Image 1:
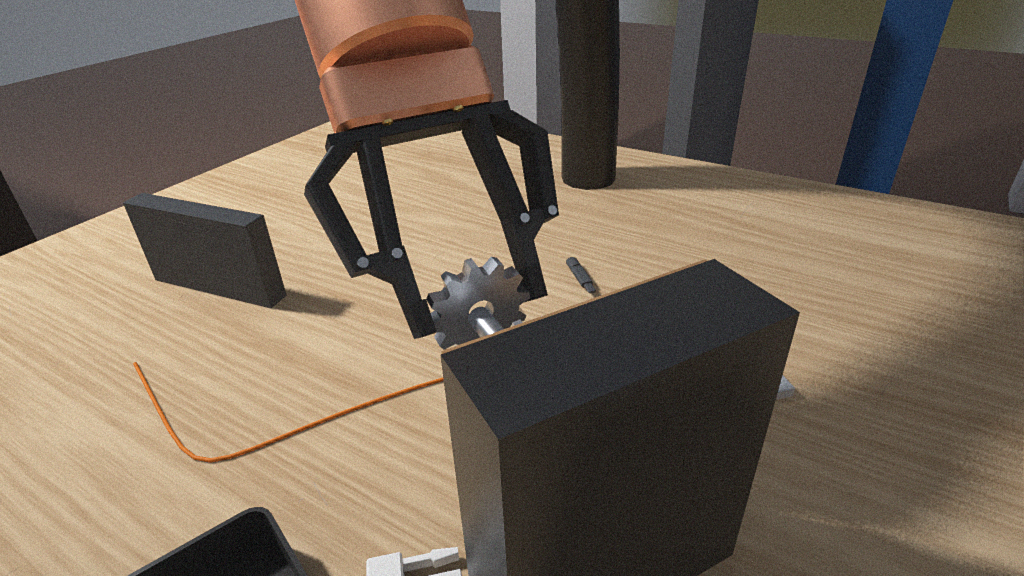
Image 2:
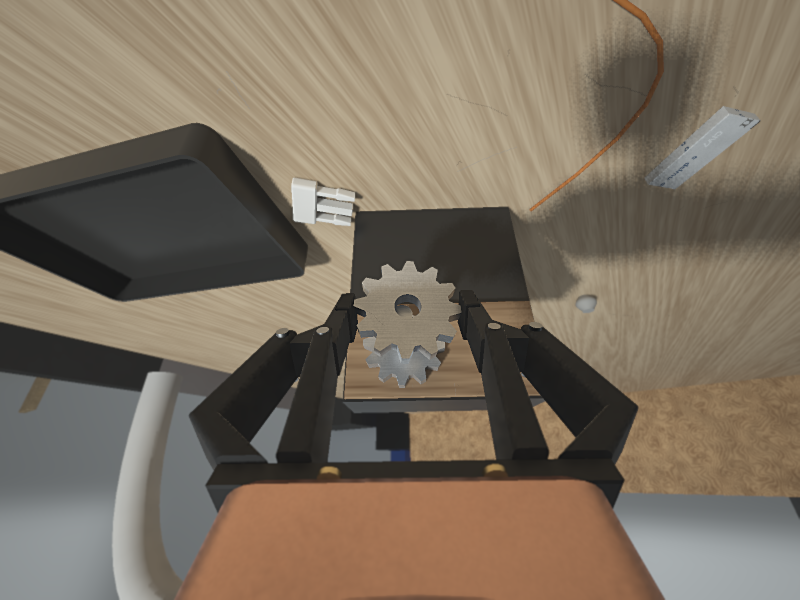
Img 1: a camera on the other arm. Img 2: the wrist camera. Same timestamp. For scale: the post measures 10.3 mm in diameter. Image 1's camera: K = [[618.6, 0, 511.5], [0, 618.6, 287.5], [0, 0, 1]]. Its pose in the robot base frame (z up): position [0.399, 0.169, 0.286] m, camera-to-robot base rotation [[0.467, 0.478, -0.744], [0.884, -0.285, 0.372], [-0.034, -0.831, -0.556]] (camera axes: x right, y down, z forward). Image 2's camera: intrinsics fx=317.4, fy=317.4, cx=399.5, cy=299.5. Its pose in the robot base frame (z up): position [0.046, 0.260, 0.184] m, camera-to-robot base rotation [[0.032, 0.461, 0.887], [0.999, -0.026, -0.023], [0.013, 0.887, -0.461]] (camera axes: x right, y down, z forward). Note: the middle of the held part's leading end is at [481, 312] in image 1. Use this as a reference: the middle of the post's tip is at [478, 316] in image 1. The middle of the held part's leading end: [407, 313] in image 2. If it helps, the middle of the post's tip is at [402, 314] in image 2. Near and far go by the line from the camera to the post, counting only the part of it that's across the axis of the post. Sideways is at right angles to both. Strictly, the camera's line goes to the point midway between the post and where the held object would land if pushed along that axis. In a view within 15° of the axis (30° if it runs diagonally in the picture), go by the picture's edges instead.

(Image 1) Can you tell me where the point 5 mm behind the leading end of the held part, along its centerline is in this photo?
[477, 306]
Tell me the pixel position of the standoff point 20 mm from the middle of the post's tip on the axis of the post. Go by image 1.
[460, 295]
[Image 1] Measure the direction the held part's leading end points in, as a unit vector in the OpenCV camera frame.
[0.41, 0.50, -0.76]
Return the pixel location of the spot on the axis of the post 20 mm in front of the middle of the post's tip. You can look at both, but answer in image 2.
[400, 295]
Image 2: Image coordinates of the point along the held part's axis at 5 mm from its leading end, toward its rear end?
[407, 308]
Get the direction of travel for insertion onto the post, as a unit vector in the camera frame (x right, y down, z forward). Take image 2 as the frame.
[0.03, 0.46, 0.89]
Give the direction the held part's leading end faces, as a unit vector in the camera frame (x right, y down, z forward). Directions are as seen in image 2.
[-0.03, 0.46, 0.89]
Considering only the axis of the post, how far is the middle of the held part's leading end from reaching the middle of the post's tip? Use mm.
1.7 mm
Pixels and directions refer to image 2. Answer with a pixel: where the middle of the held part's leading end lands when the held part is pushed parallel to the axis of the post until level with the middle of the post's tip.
[407, 314]
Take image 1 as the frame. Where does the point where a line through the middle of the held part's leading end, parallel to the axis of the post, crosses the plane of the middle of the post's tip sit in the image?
[482, 314]
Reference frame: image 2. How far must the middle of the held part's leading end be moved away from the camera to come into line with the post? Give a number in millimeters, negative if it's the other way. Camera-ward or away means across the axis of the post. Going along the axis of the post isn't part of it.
0.4
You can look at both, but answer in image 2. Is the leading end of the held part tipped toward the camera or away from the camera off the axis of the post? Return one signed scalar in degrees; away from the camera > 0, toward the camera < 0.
0.2
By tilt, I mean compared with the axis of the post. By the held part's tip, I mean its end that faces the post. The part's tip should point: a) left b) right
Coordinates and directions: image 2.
b
